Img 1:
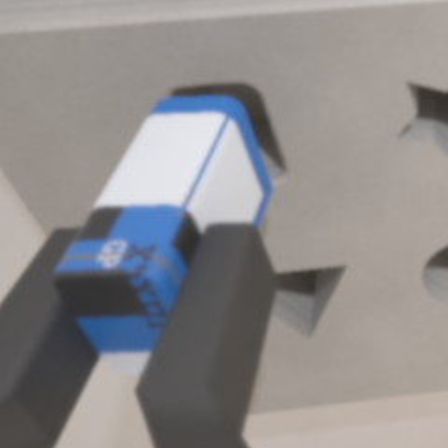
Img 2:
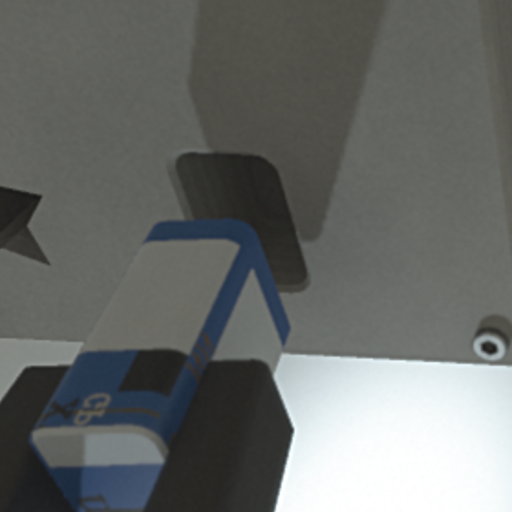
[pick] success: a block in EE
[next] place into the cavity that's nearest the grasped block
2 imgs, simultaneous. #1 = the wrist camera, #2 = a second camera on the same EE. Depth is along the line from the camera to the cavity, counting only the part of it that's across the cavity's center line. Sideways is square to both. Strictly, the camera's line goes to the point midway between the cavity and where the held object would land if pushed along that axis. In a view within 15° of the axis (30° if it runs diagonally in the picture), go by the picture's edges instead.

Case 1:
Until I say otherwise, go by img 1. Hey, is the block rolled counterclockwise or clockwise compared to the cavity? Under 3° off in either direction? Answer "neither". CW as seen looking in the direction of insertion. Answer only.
neither

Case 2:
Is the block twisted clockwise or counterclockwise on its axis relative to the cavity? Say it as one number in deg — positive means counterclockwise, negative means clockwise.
1

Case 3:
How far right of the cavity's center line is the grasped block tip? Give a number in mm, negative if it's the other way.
-1.5

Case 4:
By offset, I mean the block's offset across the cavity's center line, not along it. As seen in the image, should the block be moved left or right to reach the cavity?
Right

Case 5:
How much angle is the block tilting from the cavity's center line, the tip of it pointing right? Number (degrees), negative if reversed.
7

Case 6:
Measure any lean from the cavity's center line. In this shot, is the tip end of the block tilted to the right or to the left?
It's tilted to the right.

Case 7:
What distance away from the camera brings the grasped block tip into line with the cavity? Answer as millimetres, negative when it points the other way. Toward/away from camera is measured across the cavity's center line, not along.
3.8

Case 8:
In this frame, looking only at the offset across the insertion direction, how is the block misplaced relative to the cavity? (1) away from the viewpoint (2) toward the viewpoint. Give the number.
2
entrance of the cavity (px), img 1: (229, 139)
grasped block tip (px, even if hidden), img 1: (217, 148)
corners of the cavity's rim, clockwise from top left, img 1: (163, 91), (254, 84), (289, 181), (206, 189)
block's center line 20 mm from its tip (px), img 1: (177, 233)
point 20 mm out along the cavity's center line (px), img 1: (210, 221)
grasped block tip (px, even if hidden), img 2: (224, 280)
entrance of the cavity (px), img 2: (241, 225)
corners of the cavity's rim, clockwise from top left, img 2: (166, 153), (271, 158), (310, 289), (214, 285)
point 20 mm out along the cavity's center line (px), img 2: (176, 313)
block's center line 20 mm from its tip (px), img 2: (177, 382)
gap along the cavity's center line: 7.5 mm
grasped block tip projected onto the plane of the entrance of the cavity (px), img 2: (246, 249)
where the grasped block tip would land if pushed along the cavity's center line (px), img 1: (224, 119)

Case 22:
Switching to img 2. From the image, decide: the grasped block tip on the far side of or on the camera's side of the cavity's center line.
far side
